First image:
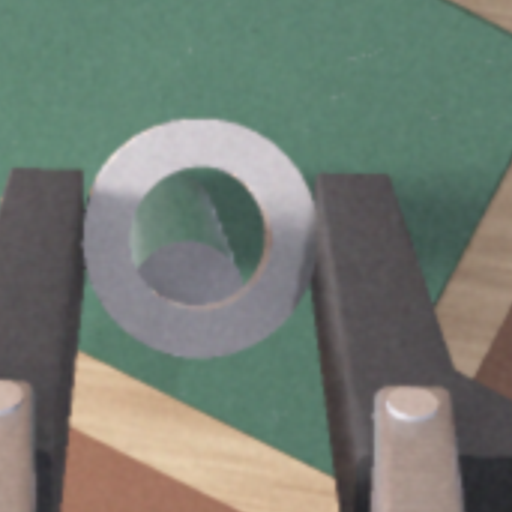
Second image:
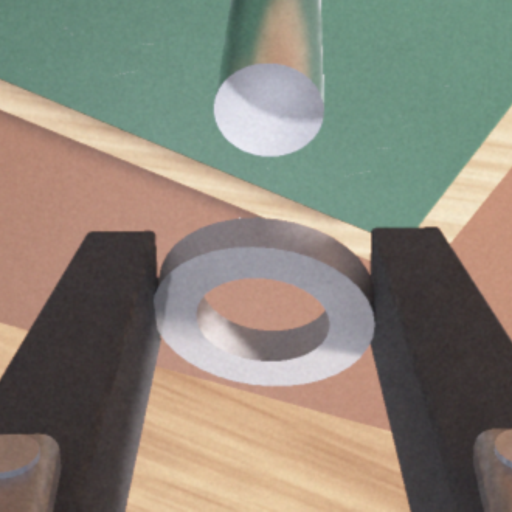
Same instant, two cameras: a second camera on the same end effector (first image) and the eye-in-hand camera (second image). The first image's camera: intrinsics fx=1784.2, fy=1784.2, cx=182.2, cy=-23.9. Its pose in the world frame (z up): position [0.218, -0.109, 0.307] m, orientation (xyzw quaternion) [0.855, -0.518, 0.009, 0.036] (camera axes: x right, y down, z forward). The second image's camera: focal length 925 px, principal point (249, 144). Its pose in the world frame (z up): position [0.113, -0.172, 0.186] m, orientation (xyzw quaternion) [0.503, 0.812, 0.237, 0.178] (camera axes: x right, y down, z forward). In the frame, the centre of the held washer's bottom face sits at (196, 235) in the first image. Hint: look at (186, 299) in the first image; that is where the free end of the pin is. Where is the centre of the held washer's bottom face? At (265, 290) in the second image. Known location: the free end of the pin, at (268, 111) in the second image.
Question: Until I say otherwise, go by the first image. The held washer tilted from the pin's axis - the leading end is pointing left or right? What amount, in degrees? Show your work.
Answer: Leading end at (196, 235)
10 mm back along its center line: (206, 241)
If it were straight, that would be at (202, 252)
The difference has a component of 4.6 px right
At about 8.94 px/mm, that's 4.6 / 8.94 = 0.5 mm
Its rear end leans asin(0.5 / 10) = 3° that way, so its leading end points left
Final answer: 3 degrees left

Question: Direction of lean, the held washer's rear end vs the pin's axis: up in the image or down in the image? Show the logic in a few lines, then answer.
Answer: Leading end at (196, 235)
10 mm back along its center line: (206, 241)
If it were straight, that would be at (202, 252)
The difference has a component of 11.4 px up in the image
At about 8.87 px/mm, that's 11.4 / 8.87 = 1.3 mm
Its rear end leans asin(1.3 / 10) = 7° that way, so its leading end points down in the image
Final answer: up

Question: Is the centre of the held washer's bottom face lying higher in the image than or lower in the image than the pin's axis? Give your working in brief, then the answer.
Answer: Leading end at (196, 235), pin at (186, 299)
Gap along the axis ≈ 22.1 mm
Pushed straight on, it lands at (186, 201)
Its miss has a component of 97.6 px up in the image
Scale that way ≈ 7.63 px/mm
Offset = 97.6 / 7.63 = 12.8 mm
Final answer: higher

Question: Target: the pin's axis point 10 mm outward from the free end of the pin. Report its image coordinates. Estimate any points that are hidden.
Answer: (191, 317)

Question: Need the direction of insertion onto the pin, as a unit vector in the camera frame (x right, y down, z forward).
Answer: [-0.05, -0.05, 1.00]

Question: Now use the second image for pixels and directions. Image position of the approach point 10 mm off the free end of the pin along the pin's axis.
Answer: (266, 152)

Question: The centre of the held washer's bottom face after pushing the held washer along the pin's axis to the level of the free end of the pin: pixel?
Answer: (271, 185)
